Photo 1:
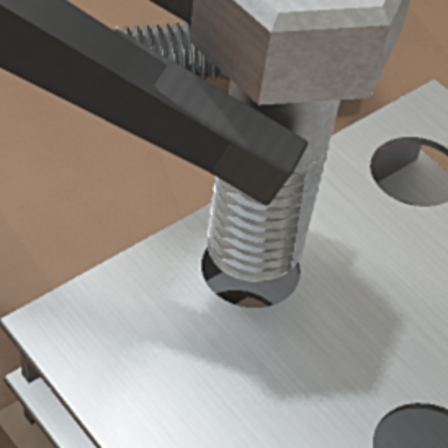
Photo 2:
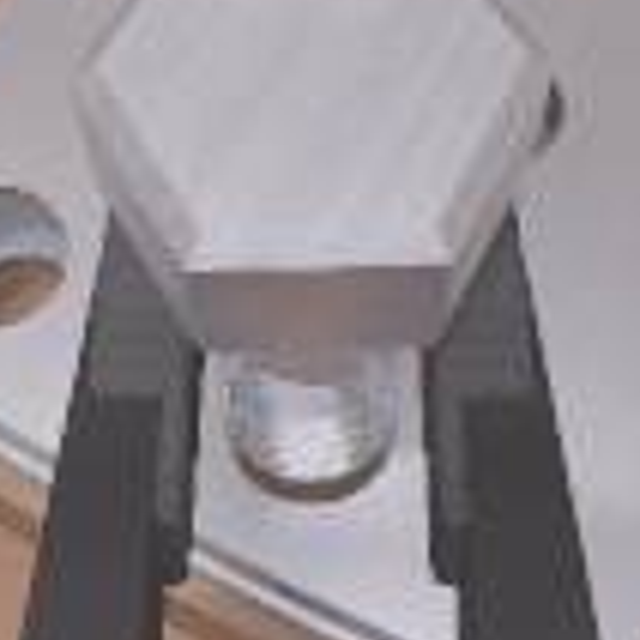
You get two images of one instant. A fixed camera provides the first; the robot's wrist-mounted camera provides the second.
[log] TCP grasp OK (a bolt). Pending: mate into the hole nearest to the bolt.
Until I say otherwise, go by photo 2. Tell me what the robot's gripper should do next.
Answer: It's lined up and straight, so guide it straight in.
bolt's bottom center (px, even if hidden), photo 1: [254, 246]
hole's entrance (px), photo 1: [250, 267]
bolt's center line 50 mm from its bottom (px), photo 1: [289, 69]
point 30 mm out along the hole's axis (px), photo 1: [268, 173]
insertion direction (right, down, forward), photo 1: [0.02, 0.59, 0.81]
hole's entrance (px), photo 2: [311, 424]
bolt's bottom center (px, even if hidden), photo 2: [311, 406]
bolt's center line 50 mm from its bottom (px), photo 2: [312, 217]
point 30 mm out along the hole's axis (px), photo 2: [311, 334]
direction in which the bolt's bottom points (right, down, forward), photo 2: [0.02, 0.58, 0.82]
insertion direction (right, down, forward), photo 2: [0.02, 0.58, 0.82]
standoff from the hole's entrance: 7 mm
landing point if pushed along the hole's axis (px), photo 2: [311, 425]
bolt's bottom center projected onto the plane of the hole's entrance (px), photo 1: [249, 267]
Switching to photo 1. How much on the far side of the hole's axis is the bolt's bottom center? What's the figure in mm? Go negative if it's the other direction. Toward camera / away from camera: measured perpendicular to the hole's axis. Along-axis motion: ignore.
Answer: 0
